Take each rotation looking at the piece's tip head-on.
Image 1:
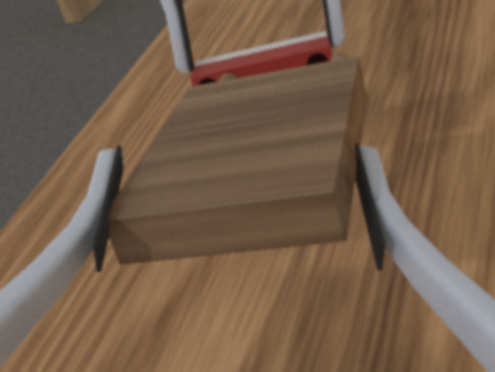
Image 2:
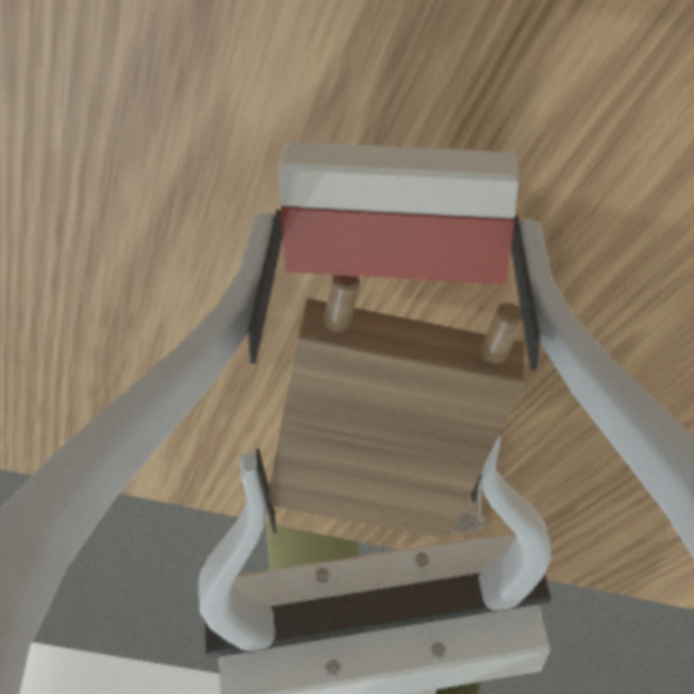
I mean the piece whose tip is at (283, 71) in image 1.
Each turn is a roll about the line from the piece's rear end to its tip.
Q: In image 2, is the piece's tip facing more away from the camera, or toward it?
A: toward

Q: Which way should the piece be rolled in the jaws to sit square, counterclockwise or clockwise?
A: counterclockwise
